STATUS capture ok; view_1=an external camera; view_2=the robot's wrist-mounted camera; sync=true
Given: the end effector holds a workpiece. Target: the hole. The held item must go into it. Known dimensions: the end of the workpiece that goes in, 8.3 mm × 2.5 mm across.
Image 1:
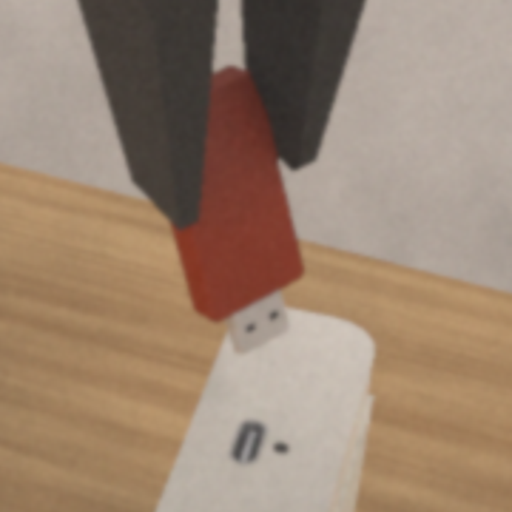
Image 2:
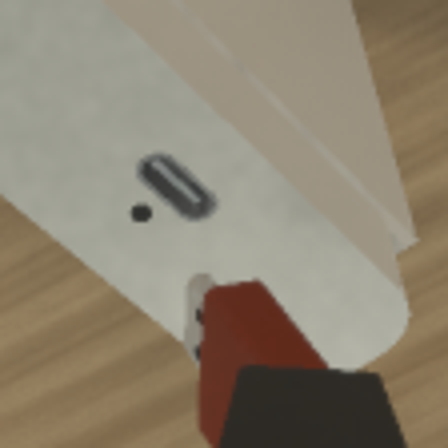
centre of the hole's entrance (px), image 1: (248, 442)
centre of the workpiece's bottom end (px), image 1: (262, 340)
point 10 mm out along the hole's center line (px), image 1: (256, 382)
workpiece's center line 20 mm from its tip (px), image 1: (227, 205)
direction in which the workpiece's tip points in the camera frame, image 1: [0.28, 0.85, 0.45]
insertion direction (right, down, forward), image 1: [-0.03, 0.82, 0.57]
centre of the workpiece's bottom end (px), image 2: (197, 312)
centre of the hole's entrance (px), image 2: (177, 187)
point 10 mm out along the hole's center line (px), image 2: (188, 259)
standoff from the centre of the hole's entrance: 16.7 mm
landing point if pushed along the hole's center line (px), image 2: (178, 189)
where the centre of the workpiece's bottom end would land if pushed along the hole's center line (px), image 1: (249, 441)

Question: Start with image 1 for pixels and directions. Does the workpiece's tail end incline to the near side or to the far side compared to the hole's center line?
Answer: far side

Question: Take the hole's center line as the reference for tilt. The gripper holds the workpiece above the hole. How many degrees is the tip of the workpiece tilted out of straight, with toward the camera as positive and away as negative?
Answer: +3.0°

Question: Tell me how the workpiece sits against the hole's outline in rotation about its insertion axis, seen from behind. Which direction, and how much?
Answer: Clockwise, 43.4 degrees

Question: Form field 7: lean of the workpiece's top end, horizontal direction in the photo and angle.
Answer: Left, 18.6°

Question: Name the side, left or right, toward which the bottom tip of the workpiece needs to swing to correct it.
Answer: left
